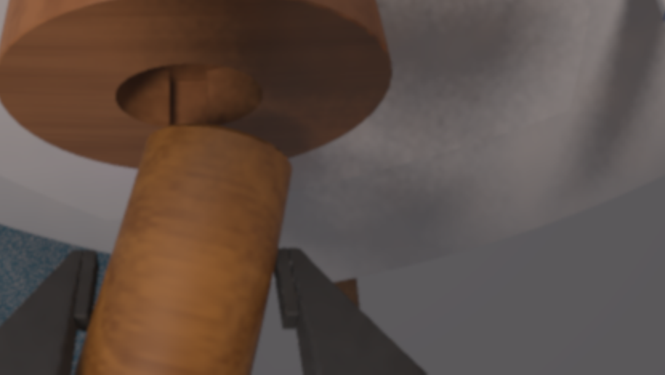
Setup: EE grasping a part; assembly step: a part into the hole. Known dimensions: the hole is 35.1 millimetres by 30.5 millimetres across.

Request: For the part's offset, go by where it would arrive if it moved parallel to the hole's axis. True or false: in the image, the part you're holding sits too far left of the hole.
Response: False
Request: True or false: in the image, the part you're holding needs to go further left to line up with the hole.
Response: True
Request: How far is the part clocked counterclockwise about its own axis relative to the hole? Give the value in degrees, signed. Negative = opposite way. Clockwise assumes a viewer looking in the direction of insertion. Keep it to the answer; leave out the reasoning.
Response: 0
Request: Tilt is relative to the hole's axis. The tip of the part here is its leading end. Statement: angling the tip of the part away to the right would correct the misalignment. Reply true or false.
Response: false
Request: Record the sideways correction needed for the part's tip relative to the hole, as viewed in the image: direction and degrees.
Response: Left, 14°
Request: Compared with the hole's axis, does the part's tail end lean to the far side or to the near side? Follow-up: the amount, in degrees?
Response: Near side, 1°
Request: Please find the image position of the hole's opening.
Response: (189, 99)
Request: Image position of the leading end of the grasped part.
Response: (220, 154)
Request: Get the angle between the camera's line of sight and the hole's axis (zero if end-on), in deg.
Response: 64°
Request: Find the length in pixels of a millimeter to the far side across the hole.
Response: 2.1
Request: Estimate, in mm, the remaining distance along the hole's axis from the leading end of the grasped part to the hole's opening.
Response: 12 mm
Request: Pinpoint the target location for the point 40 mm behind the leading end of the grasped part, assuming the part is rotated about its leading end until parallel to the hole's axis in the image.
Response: (227, 358)
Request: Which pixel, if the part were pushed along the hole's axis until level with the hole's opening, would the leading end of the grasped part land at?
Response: (217, 99)
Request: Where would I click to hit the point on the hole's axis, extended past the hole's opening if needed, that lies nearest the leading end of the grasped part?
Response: (190, 155)
